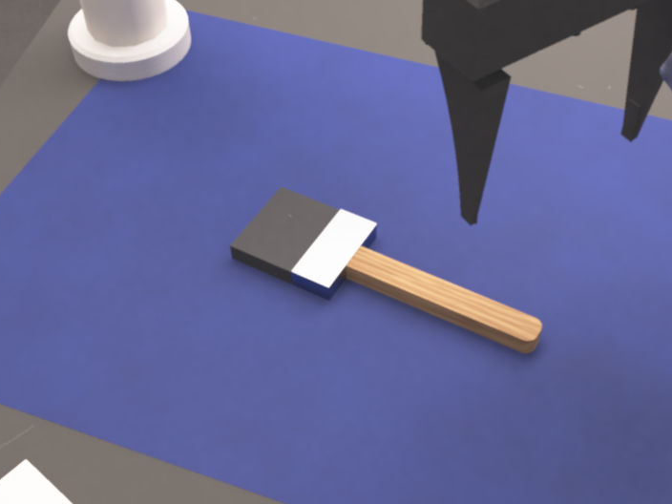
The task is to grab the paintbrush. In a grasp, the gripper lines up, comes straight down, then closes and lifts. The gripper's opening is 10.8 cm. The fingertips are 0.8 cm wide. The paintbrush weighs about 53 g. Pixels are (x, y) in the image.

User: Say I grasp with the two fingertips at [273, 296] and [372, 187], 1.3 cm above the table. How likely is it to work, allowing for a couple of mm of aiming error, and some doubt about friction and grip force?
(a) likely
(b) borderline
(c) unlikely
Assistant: b
